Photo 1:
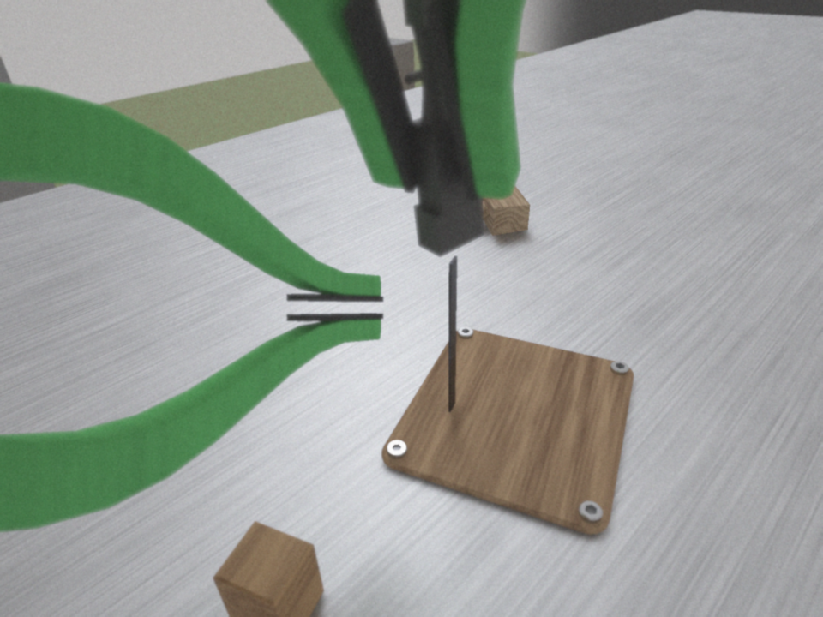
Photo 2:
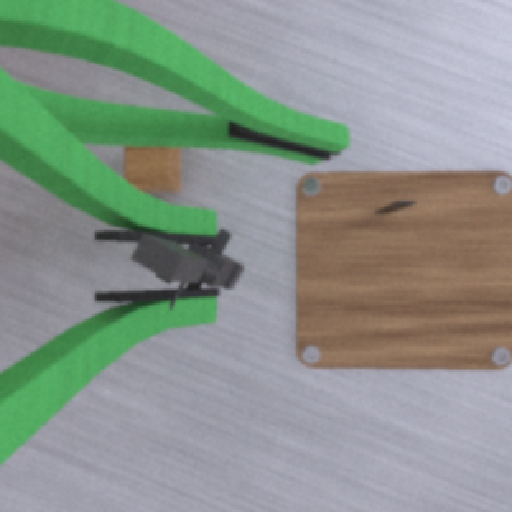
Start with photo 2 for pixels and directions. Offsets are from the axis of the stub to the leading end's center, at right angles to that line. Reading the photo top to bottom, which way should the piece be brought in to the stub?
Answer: Toward the top
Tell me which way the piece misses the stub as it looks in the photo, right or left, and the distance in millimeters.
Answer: Left, 48 millimeters
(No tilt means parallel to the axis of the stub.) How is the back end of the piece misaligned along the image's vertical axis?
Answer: Tilted up
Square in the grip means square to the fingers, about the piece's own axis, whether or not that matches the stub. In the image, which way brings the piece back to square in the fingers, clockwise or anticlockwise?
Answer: anticlockwise
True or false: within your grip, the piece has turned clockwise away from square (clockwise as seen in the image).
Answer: True
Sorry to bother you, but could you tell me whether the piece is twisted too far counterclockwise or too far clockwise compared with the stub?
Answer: Clockwise
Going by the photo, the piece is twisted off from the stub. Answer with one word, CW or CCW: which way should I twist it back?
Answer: CCW
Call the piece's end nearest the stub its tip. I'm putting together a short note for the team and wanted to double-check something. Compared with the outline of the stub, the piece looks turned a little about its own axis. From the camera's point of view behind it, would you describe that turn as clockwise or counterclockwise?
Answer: Clockwise
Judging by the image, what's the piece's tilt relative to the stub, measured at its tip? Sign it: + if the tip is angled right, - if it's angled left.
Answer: 3°
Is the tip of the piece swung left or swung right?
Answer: It's swung right.
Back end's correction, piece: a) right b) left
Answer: a
